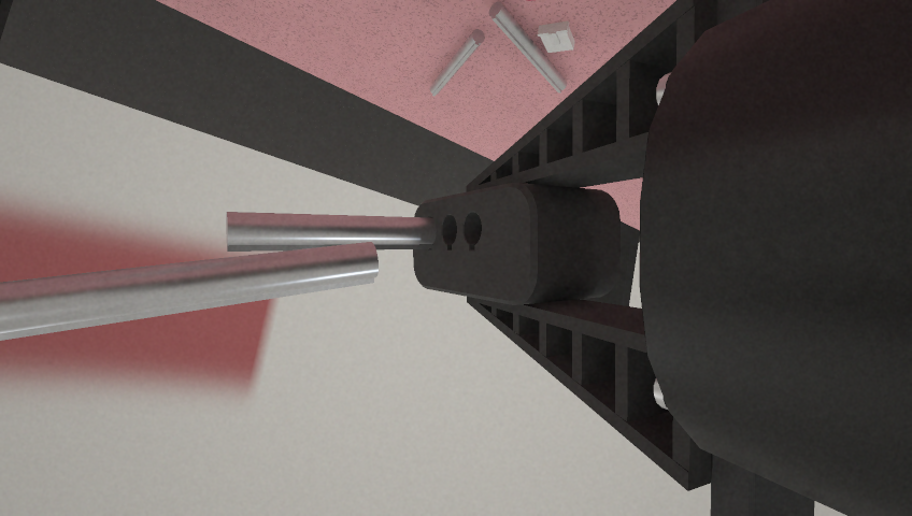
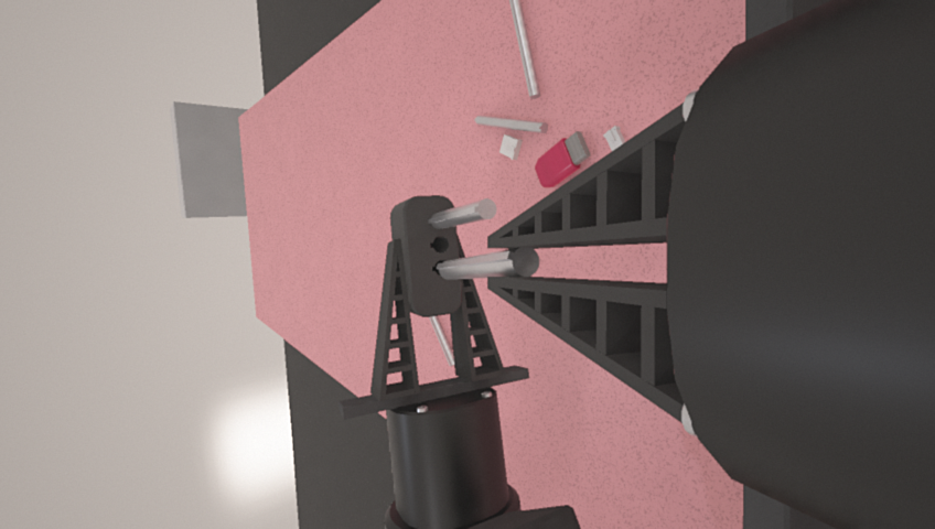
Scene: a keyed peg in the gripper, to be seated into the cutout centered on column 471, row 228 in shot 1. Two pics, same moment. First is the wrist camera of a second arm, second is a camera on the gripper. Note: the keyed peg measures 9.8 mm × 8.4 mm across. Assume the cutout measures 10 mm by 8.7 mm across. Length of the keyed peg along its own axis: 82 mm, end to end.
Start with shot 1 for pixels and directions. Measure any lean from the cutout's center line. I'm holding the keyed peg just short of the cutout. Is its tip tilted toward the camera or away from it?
Toward the camera.
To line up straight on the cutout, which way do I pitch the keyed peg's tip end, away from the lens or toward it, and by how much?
Away from the lens, 3°
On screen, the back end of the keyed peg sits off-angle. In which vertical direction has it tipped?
Down
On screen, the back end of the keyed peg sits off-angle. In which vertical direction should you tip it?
Up
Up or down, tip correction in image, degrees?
Down 6°
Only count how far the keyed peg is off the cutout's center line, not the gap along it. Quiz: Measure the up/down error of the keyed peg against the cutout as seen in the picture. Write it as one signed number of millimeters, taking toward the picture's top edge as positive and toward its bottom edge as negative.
-7.6 mm
